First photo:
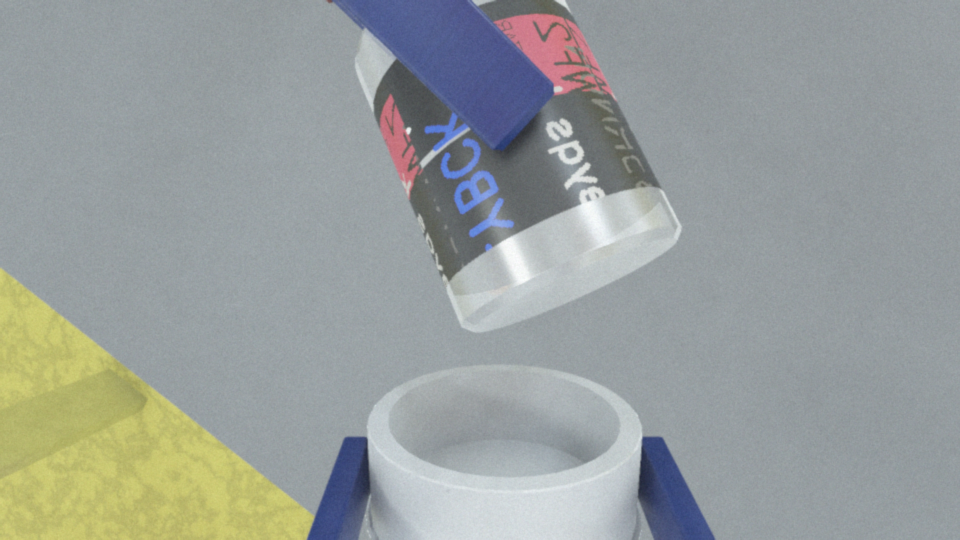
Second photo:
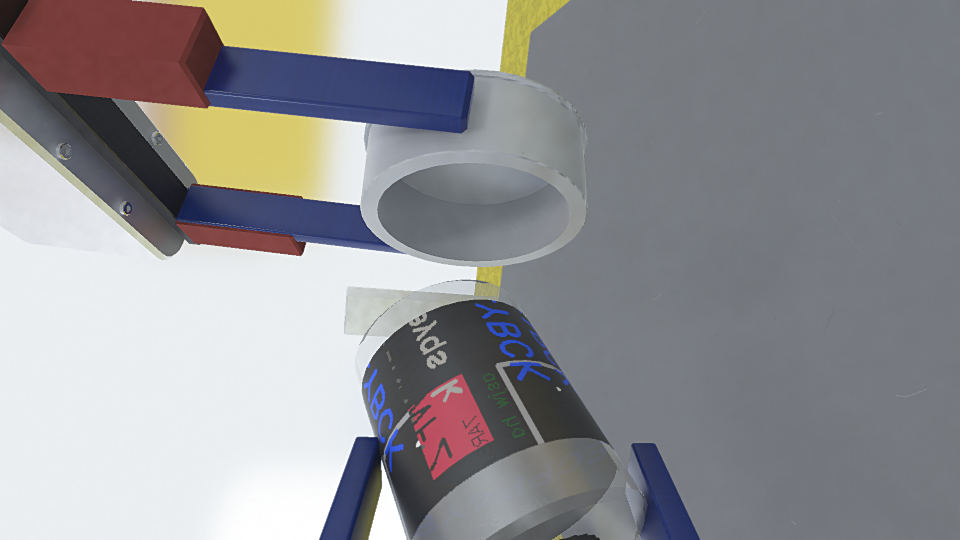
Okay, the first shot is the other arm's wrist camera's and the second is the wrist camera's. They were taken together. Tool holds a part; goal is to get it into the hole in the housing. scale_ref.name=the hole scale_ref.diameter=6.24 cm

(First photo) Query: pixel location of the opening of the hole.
x=503, y=413
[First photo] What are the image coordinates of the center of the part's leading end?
x=572, y=288
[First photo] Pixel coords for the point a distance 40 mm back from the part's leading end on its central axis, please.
x=507, y=146
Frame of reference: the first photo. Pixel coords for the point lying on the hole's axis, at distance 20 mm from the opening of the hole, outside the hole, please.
x=504, y=343
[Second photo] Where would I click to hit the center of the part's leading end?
x=440, y=344
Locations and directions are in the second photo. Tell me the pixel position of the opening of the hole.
x=473, y=219
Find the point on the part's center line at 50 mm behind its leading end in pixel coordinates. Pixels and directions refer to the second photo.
x=502, y=475
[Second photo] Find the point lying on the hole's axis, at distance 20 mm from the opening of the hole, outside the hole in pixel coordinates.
x=472, y=275
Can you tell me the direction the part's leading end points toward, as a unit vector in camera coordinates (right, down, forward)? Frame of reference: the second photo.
[-0.37, -0.61, 0.70]
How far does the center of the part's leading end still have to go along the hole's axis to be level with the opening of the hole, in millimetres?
37.6 mm
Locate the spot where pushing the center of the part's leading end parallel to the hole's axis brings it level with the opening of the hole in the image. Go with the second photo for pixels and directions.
x=445, y=241
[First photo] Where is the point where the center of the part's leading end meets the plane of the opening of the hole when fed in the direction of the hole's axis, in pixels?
x=567, y=431
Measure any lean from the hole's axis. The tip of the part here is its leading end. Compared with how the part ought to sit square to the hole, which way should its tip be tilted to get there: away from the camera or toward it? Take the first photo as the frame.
Away from the camera
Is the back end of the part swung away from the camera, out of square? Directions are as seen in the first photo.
Yes
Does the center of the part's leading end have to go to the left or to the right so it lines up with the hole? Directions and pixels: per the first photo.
left
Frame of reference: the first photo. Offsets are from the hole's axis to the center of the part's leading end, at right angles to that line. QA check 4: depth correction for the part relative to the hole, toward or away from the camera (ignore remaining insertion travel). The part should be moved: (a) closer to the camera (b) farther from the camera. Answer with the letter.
b
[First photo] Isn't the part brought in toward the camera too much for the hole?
Yes
